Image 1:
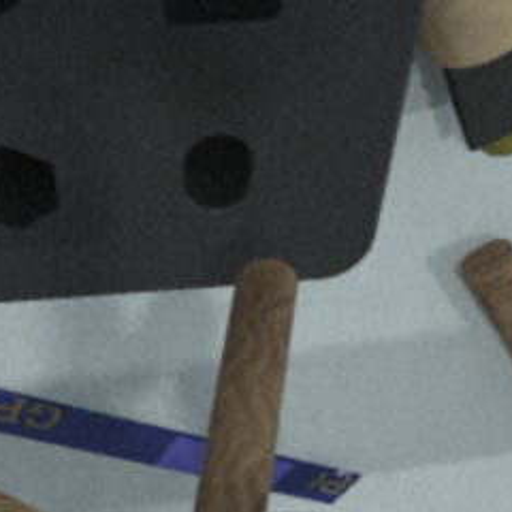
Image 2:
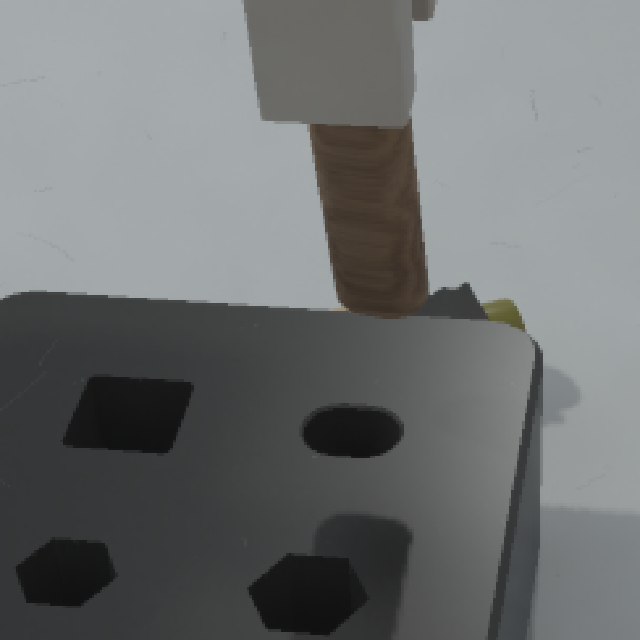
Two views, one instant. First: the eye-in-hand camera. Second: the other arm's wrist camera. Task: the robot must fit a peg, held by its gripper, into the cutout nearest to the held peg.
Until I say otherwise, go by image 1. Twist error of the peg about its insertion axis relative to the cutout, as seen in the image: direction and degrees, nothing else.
clockwise 7°

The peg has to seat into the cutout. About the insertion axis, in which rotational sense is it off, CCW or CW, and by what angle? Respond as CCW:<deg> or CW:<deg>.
CW:7

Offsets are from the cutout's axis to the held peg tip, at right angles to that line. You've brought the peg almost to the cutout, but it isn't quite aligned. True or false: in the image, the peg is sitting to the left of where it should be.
False

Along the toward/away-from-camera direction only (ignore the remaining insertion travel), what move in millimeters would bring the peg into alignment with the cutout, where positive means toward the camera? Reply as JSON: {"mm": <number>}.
{"mm": 5.6}

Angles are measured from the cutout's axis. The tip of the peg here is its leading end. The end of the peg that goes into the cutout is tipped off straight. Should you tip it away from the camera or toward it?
toward

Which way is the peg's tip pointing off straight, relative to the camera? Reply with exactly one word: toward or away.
away

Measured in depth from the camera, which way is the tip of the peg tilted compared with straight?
Away from the camera

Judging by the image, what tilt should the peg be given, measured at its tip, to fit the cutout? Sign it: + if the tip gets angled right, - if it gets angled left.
-14°
